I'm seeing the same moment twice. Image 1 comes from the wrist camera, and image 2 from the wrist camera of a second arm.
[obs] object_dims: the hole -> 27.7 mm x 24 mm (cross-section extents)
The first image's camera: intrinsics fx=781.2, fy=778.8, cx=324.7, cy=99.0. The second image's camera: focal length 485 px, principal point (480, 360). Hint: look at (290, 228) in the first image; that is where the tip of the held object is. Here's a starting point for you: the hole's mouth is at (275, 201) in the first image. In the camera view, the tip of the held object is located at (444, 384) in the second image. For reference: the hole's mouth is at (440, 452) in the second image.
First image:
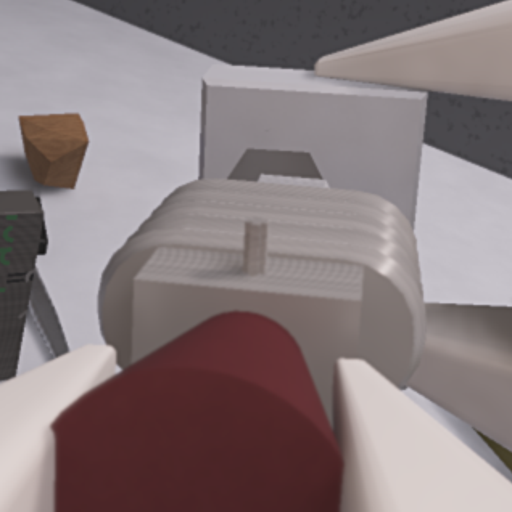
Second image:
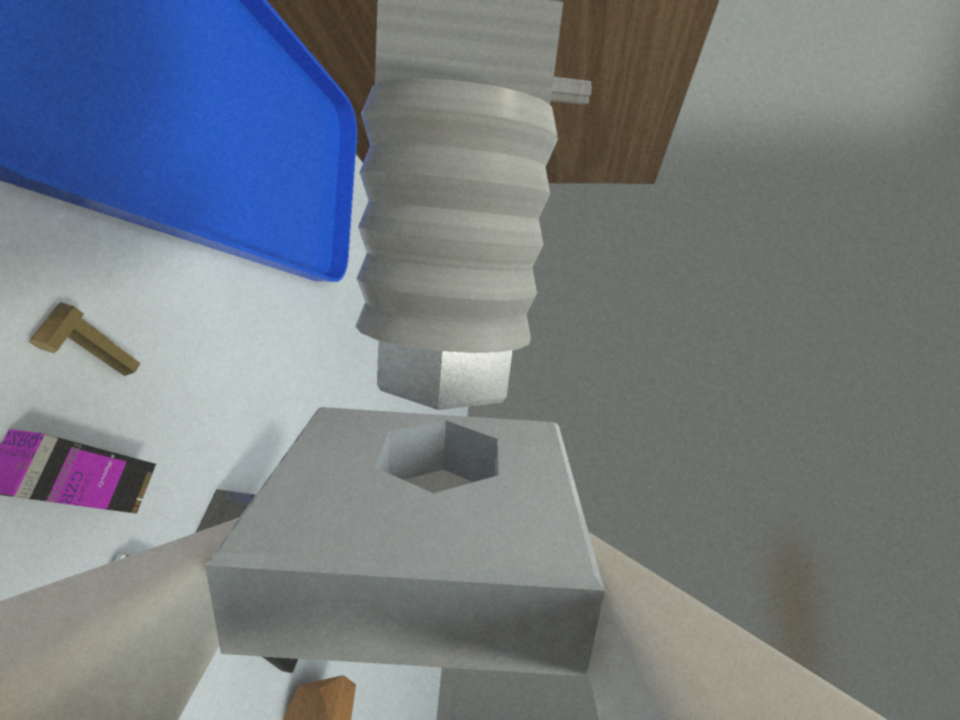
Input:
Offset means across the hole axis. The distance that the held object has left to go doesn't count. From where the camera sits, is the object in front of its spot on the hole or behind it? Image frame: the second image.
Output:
in front
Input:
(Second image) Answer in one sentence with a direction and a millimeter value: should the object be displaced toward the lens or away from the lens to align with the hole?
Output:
It should be displaced 4.0 mm away from the lens.
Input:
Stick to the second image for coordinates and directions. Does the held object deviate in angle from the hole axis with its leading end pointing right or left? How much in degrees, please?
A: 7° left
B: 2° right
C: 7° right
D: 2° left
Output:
D
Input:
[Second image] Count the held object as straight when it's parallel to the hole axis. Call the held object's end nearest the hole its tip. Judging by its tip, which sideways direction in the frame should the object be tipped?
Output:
Right
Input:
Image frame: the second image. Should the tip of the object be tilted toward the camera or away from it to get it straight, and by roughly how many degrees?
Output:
Away from the camera, 5°
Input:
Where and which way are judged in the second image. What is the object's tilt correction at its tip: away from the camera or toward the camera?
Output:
The tip needs 5° away from the camera.
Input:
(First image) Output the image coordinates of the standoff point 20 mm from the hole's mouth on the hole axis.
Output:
(270, 234)
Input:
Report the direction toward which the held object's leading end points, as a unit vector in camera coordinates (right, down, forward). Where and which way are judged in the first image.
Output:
[0.07, -0.17, 0.98]
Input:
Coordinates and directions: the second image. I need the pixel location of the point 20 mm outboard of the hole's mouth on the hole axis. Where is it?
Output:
(444, 362)
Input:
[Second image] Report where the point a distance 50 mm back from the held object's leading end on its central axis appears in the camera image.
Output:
(469, 86)
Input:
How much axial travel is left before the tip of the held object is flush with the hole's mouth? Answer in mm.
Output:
17.1 mm
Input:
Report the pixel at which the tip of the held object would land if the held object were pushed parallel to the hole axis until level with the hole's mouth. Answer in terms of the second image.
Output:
(440, 463)
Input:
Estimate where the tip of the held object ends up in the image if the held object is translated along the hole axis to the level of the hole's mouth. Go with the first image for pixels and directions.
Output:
(293, 200)
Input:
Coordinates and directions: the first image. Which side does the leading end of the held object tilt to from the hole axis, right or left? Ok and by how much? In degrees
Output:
right, 5°
